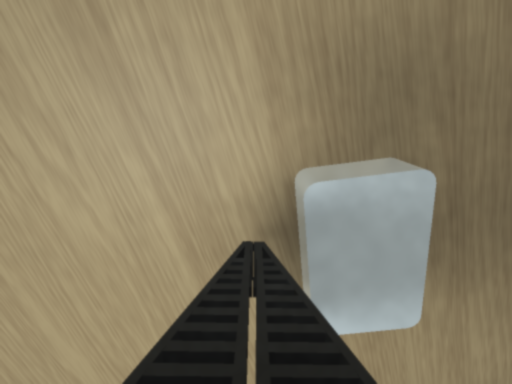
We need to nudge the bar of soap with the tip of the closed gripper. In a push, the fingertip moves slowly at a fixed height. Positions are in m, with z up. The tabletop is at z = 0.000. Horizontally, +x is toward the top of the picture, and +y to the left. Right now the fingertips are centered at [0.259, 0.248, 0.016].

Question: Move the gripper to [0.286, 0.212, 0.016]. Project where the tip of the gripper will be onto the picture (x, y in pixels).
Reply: [322, 199]

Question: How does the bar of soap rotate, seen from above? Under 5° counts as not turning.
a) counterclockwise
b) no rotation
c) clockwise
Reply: c

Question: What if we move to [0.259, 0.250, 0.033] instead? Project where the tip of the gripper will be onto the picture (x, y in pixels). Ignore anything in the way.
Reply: [248, 265]

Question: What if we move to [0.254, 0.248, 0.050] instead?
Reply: [252, 300]

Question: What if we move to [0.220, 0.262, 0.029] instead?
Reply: [227, 320]

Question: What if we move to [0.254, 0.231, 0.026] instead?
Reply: [286, 265]

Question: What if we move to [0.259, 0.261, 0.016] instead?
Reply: [228, 245]

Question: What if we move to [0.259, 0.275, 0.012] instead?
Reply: [205, 242]

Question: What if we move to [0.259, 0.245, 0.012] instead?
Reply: [257, 242]
